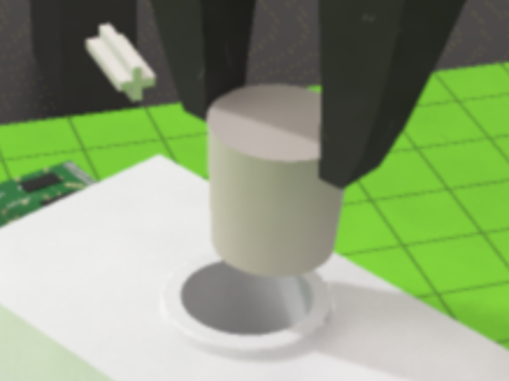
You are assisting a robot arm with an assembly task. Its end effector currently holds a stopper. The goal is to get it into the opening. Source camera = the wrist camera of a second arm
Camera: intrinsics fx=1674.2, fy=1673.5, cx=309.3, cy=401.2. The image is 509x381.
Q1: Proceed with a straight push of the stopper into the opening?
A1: Not yet. Shift the stopper 4.4 mm left and 2.5 mm towards the camera. Then guide it straight in.
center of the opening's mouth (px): [247, 295]
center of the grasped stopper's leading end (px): [272, 240]
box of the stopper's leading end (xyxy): [211, 206, 334, 276]
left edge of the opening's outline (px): [180, 292]
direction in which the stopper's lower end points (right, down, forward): [-0.08, 0.77, 0.64]
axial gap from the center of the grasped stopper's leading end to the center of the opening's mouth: 11.2 mm
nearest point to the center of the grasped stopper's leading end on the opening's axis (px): [249, 247]
